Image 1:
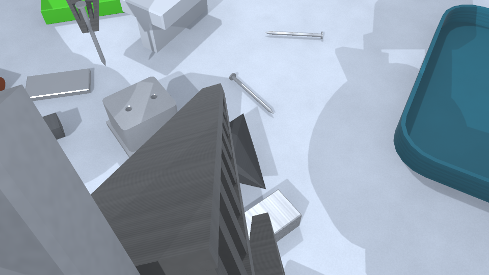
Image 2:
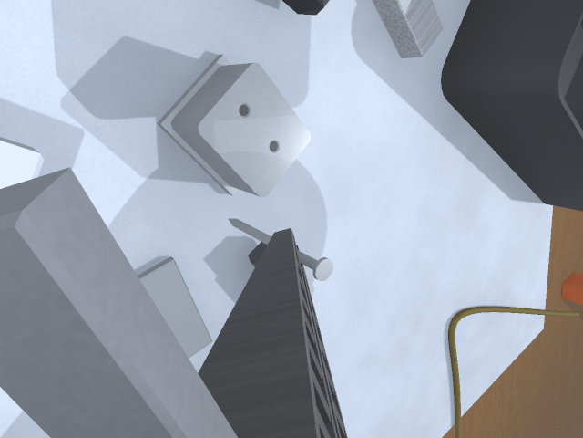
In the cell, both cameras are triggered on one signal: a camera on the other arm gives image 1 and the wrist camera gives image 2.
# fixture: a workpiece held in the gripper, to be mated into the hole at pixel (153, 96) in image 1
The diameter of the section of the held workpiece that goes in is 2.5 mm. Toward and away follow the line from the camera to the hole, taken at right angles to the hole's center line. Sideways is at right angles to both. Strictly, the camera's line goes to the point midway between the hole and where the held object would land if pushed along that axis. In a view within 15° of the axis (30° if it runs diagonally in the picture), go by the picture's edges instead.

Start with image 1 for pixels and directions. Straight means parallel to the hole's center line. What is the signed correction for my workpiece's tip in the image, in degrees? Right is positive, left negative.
-2°
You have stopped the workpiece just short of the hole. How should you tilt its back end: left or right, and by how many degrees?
Right, 2°
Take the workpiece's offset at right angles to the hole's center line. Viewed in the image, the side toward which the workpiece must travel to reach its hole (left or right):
Right
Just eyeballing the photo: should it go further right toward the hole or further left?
It should go further right.
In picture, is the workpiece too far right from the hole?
No
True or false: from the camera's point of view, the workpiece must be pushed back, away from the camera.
False
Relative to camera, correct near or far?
Near
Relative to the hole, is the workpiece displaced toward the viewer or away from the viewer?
Away from the viewer
